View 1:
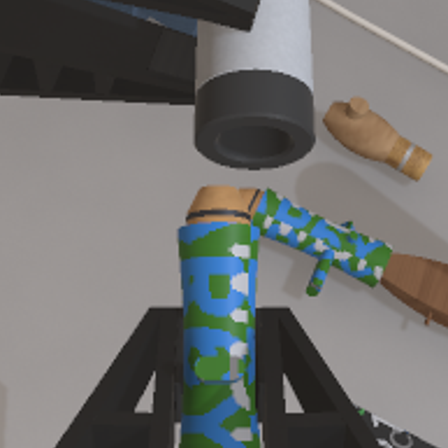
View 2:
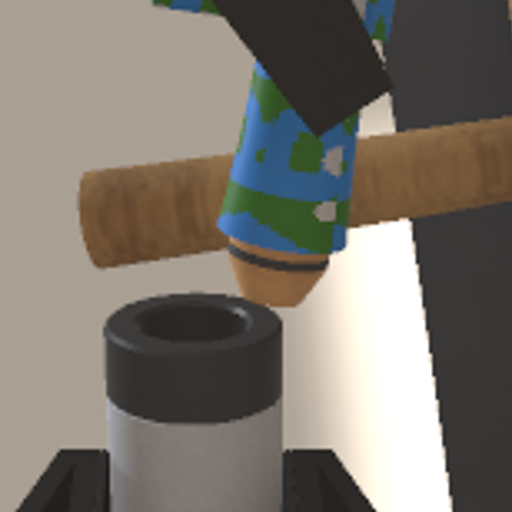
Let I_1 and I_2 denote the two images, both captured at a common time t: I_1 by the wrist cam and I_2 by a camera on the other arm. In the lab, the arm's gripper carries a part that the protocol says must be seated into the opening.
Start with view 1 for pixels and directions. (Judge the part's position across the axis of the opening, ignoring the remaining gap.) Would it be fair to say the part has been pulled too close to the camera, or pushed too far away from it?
pushed

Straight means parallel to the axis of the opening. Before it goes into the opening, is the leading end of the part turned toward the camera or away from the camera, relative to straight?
toward

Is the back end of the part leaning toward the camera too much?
No
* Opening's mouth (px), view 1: (254, 144)
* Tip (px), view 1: (218, 190)
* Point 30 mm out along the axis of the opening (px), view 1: (254, 360)
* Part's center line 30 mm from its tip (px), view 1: (219, 405)
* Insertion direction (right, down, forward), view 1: [0.02, -0.82, 0.57]
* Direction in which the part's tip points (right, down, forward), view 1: [-0.01, -0.91, 0.42]
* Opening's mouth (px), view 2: (193, 320)
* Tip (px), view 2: (270, 297)
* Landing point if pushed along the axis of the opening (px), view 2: (270, 337)
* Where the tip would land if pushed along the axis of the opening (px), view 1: (218, 165)
